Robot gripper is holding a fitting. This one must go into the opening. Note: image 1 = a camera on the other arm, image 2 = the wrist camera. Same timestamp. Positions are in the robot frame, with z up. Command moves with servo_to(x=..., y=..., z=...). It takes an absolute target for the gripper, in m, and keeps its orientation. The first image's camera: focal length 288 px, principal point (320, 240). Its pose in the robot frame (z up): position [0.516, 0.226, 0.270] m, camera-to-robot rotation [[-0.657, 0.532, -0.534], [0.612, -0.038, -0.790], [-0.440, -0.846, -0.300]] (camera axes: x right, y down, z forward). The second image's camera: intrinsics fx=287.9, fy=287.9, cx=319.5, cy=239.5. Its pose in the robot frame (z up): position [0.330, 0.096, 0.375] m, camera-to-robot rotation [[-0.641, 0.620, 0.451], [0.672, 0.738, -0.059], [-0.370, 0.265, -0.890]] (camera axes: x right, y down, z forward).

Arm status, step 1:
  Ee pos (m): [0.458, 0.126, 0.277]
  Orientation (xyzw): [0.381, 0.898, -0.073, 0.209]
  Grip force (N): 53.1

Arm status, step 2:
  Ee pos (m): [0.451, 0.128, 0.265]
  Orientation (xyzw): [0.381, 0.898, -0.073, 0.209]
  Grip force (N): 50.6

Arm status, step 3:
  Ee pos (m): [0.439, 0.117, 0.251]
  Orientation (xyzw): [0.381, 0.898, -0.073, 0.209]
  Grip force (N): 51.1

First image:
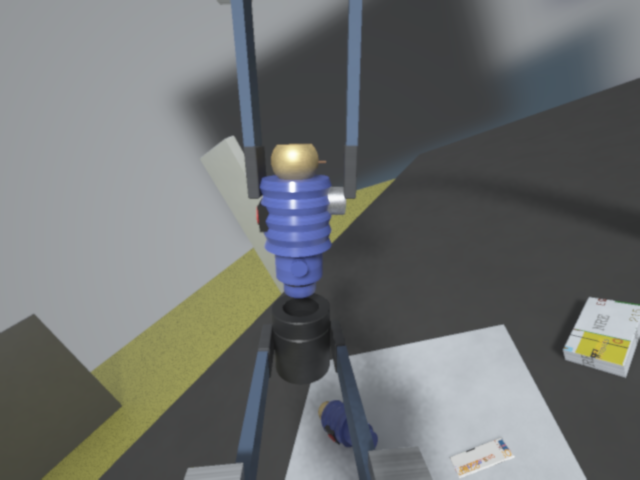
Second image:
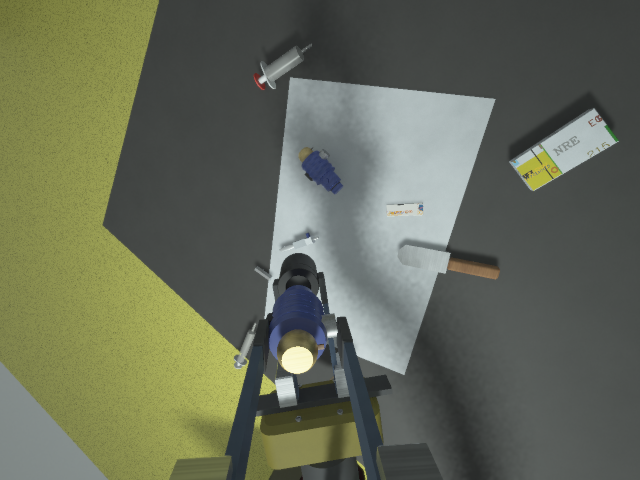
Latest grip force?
51.1 N
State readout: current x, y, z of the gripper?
[0.439, 0.117, 0.251]
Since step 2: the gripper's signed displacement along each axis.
[-0.012, -0.011, -0.014]
